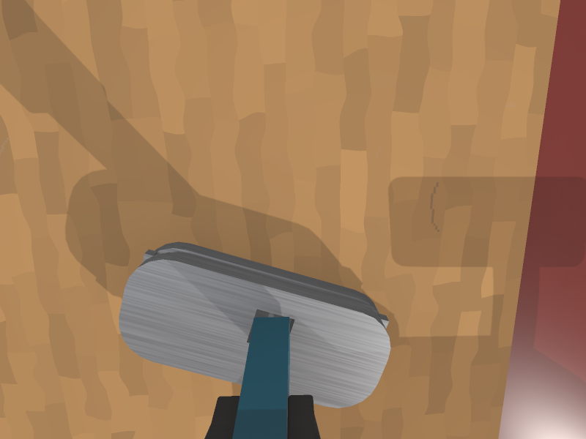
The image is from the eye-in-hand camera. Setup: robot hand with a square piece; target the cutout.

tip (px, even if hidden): (272, 331)
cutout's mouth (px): (270, 331)
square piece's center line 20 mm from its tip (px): (268, 373)
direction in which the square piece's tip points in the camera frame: [0.02, -0.33, 0.94]
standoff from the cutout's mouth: 1.4 mm
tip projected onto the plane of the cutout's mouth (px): (272, 328)
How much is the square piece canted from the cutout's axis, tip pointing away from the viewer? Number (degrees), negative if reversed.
-3
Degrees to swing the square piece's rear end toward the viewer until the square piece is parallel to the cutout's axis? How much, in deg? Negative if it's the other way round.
3
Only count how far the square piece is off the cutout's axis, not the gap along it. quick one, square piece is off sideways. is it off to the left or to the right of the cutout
to the right
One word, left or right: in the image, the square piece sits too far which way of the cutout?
right
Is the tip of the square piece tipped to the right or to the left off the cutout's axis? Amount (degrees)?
0°
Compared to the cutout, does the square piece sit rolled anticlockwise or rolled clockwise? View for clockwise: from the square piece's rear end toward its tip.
anticlockwise
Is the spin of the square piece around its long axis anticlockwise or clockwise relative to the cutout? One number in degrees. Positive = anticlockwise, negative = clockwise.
18
